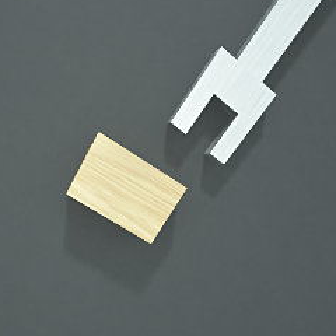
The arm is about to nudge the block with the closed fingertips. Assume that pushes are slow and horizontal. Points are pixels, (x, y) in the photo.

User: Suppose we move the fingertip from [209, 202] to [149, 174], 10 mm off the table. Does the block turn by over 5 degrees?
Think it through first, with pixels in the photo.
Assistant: In the photo, it goes mostly left.
The center of mass is at [124, 189].
The push's line passes above the center of mass.
Pushing left, above the center of mass, turns it counterclockwise.
Answer: Yes
